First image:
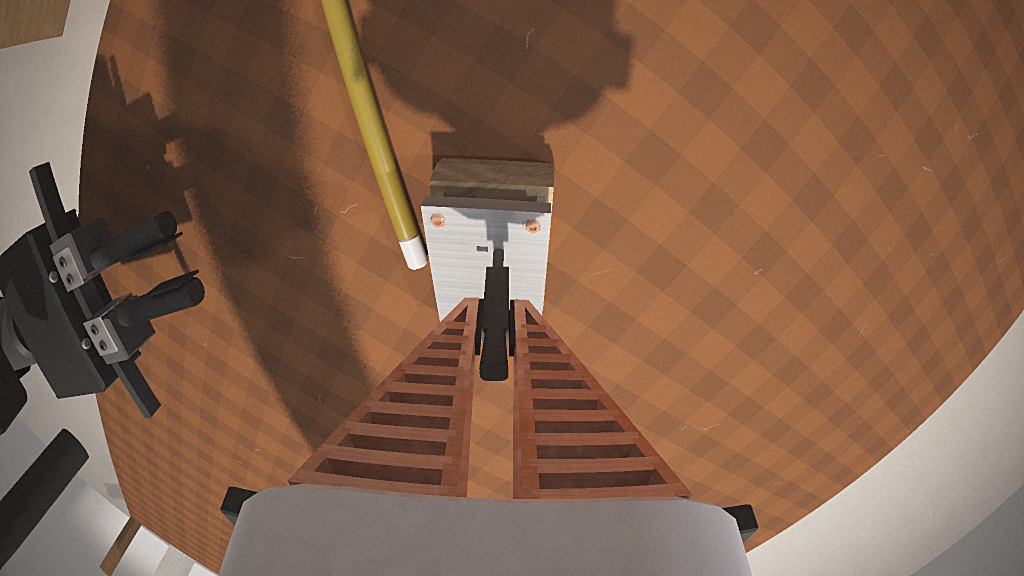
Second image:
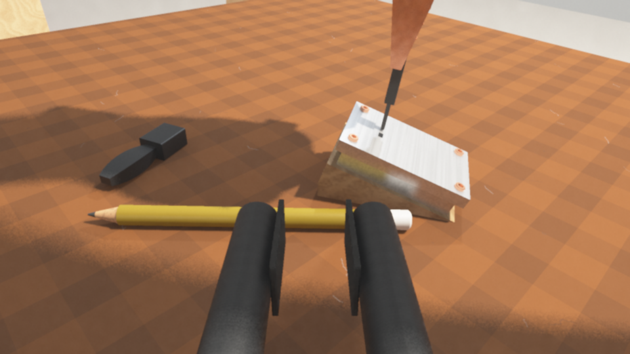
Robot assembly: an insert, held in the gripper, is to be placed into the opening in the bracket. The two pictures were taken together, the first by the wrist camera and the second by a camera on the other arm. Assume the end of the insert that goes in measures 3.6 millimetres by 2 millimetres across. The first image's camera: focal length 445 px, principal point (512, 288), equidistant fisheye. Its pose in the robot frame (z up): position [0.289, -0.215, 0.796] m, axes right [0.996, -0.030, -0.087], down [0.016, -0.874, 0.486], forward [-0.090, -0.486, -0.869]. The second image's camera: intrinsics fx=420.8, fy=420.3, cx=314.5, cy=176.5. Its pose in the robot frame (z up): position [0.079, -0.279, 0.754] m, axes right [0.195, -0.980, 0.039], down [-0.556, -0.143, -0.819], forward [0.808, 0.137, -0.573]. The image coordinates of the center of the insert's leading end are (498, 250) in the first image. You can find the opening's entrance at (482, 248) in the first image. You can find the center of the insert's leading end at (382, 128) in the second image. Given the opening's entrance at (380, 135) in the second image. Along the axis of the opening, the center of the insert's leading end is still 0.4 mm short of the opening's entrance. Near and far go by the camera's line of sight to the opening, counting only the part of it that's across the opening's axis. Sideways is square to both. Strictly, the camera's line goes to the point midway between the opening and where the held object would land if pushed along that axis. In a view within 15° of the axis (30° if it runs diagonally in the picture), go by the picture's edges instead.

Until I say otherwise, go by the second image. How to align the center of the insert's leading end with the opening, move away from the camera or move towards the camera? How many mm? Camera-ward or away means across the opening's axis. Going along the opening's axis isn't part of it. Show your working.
The second image: tip at (382, 128), opening at (380, 135)
The first image: tip at (498, 250), opening at (482, 248)
Let g be the gap along the axis, d the offset away from the second image's camera, and s the offset to the right in the second image
s ≈ -0.8 mm
In the second image it looks 3.1 mm out along the axis: 0.88 g + 0.47 d = 3.1
In the first image it looks 5.7 mm across the axis (right is positive): 1.0 d + 0.09 s = 5.7
Solving: g = 0.4 mm, d = 5.8 mm
=> Towards, 5.8 mm

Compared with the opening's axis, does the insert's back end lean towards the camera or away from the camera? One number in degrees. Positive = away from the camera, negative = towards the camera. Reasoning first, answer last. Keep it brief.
Tip at (382, 128)
20 mm back along its center line: (392, 91)
If it were straight, that would be at (400, 95)
The difference has a component of 1.2 px away from the camera
At about 0.83 px/mm, that's 1.2 / 0.83 = 1.4 mm
Its back end leans asin(1.4 / 20) = 4° that way, so its tip points towards the camera
=> 4

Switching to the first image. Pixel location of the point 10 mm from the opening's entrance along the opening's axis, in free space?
(478, 268)

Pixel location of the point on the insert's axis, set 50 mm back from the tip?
(494, 347)

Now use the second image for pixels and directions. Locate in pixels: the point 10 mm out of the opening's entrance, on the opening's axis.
(389, 118)

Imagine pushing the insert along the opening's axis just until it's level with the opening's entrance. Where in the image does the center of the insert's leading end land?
(382, 129)

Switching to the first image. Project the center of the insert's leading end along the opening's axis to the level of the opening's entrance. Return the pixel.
(498, 249)

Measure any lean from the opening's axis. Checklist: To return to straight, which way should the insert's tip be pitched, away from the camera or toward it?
The tip should be pitched 13° toward the camera.

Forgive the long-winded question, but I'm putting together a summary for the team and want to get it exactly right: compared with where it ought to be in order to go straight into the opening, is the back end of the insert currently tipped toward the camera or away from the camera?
Toward
